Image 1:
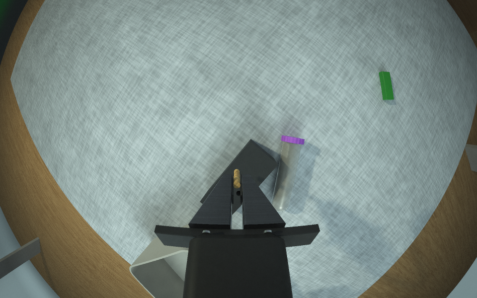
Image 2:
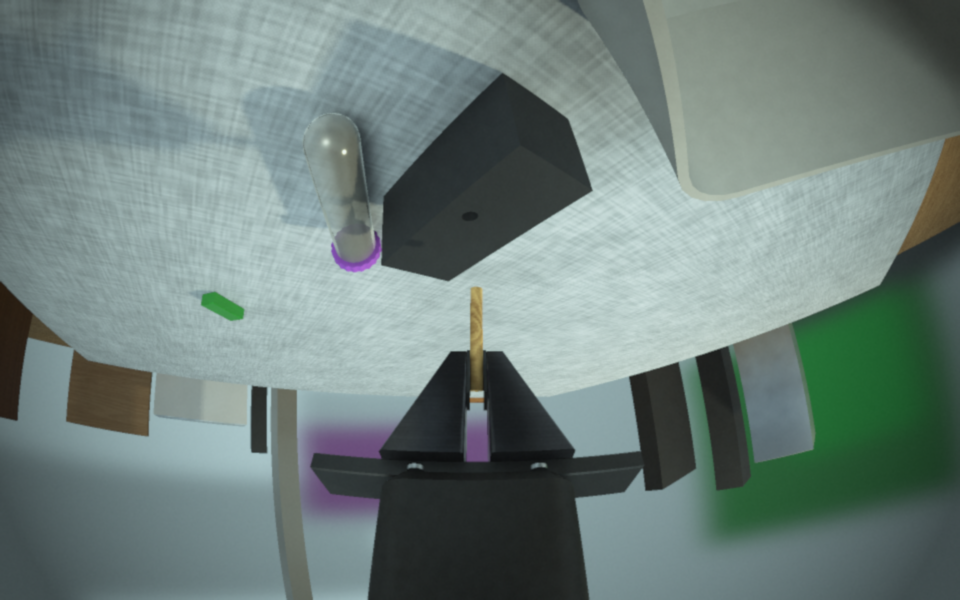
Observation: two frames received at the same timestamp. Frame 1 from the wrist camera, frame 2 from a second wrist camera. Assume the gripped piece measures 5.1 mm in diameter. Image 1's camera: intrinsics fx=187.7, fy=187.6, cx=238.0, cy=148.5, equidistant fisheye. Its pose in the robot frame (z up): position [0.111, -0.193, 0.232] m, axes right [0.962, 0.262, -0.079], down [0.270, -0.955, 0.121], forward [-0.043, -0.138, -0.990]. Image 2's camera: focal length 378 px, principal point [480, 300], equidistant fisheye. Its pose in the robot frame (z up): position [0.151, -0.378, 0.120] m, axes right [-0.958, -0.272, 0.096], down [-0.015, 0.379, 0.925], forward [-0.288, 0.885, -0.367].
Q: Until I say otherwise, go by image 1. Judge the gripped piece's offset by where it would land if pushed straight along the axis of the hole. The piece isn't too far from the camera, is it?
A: No, it isn't.
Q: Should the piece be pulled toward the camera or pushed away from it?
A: pushed
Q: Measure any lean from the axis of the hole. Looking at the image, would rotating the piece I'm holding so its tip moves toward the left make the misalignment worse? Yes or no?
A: Yes
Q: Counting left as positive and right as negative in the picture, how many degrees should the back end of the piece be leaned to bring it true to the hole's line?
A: 5°
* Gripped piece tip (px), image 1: [236, 171]
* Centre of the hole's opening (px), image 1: [239, 193]
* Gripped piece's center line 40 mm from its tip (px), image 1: [236, 184]
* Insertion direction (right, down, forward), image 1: [0.08, -0.12, 0.99]
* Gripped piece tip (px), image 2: [476, 288]
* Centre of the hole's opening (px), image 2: [469, 216]
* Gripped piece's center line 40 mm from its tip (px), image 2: [476, 383]
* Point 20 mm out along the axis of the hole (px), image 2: [474, 263]
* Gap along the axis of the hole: 1.73 cm
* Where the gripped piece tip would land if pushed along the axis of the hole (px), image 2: [472, 253]
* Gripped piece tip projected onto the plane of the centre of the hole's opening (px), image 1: [238, 167]
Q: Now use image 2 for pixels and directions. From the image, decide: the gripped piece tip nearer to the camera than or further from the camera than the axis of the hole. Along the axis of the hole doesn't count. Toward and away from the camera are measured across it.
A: Further
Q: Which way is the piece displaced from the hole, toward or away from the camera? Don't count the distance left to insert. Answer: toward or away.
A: away
